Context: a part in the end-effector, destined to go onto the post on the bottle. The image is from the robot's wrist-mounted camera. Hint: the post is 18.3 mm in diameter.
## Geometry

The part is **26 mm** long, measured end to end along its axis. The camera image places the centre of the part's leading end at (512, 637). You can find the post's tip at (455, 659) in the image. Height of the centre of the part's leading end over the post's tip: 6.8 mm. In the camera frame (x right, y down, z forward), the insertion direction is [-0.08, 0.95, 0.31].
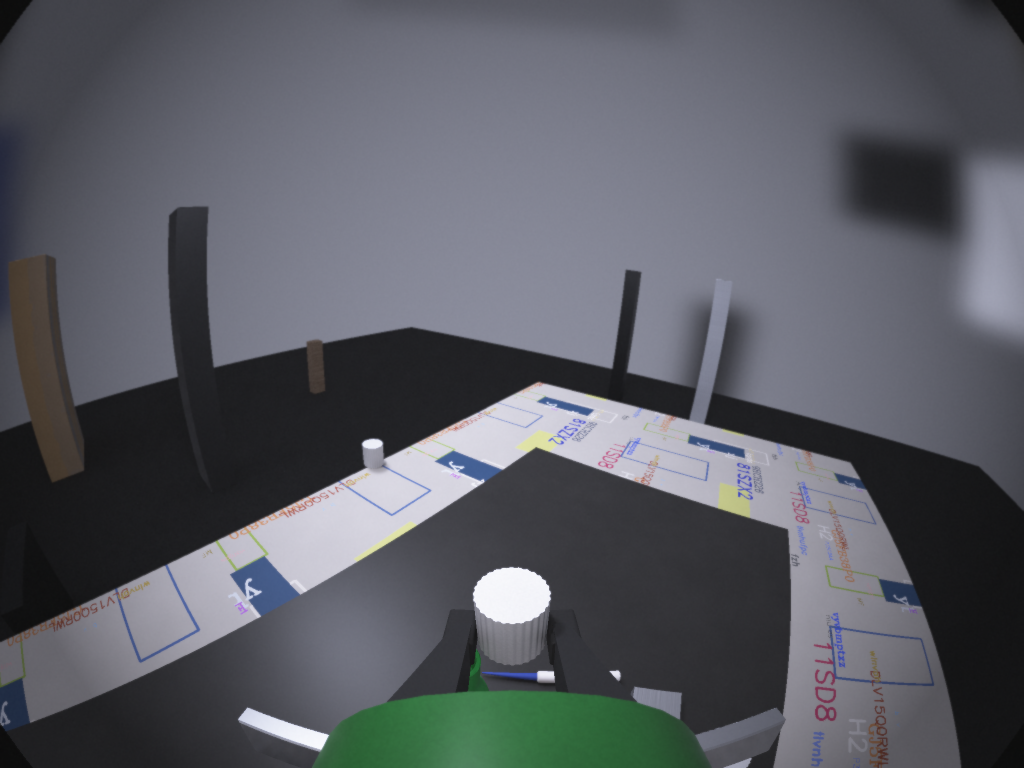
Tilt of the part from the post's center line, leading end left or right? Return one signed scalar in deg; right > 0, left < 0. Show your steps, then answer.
Leading end at (512, 637)
20 mm back along its center line: (512, 605)
If it were straight, that would be at (517, 605)
The difference has a component of 5.0 px left
At about 3.06 px/mm, that's 5.0 / 3.06 = 1.6 mm
Its top leans asin(1.6 / 20) = 5° that way, so its leading end points right
So: 5
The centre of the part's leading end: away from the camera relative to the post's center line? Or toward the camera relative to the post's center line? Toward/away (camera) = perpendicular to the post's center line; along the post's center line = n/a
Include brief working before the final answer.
Leading end at (512, 637), post at (455, 659)
Gap along the axis ≈ 6.8 mm
Pushed straight on, it lands at (510, 647)
Its miss has a component of 15.9 px away from the camera
Scale that way ≈ 2.16 px/mm
Offset = 15.9 / 2.16 = 7.4 mm
So: Away
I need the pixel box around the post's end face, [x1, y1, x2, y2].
[430, 639, 480, 679]
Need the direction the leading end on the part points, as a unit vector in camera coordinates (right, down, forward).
[0.00, 0.95, 0.32]
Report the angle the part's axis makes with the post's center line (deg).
5 degrees
